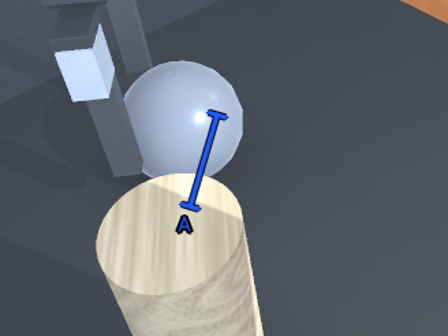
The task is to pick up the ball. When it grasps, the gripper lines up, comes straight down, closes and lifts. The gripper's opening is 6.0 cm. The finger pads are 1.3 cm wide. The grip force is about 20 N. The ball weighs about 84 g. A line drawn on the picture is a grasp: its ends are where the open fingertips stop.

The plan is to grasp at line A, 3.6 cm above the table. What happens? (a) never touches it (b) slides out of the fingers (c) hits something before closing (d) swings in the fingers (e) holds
c
